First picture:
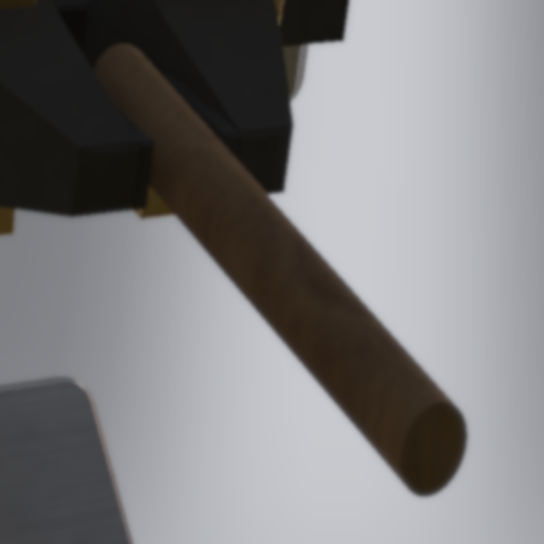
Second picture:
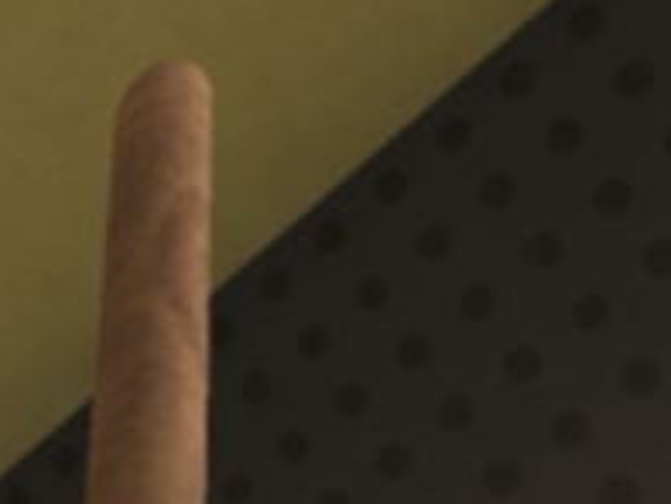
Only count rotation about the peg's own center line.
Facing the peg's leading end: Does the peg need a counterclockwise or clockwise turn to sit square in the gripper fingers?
clockwise
